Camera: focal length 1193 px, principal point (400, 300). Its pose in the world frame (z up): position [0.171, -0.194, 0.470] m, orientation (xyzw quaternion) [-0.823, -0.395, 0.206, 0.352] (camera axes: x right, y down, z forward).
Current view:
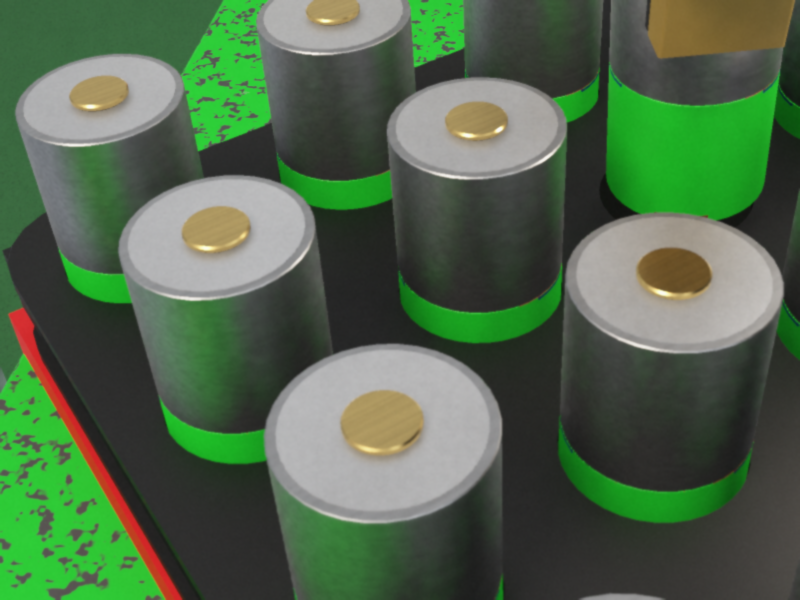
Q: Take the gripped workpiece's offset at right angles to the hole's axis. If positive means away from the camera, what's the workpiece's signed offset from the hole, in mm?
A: -4.5 mm

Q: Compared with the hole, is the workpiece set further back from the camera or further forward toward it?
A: Further forward

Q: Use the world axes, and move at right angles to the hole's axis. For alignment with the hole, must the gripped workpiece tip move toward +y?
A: yes

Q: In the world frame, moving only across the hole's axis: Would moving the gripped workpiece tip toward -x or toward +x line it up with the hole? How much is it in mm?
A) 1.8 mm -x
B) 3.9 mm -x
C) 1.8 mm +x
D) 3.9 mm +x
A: B

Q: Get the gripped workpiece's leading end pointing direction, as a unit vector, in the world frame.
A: [0.01, 0.03, -1.00]

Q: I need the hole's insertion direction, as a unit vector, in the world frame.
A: [0.00, 0.00, -1.00]

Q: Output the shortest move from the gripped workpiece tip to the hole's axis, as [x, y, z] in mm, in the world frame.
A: [-3.9, 2.6, 0.0]

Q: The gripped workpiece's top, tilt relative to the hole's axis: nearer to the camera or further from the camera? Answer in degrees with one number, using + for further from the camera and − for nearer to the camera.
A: -1

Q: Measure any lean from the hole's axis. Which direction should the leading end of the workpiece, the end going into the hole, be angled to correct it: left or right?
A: left

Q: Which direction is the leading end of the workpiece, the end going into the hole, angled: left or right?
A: right

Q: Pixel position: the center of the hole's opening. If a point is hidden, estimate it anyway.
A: (675, 192)

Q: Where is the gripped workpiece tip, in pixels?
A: (684, 175)

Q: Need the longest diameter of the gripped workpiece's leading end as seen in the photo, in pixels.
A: 157 px

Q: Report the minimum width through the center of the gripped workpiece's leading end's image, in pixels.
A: 93 px

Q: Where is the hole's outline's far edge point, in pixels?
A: (681, 149)

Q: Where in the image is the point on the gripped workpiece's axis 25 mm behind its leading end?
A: (692, 75)

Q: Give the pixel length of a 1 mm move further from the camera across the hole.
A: 2.7

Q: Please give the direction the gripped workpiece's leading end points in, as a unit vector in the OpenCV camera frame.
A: [0.09, 0.73, 0.68]

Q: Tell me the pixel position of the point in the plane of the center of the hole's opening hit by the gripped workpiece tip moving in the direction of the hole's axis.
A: (680, 205)
